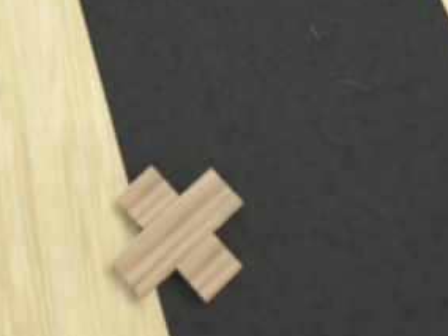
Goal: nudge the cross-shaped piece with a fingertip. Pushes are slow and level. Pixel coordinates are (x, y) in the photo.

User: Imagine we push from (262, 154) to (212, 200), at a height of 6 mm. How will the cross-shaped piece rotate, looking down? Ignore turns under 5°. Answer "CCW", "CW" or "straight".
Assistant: straight
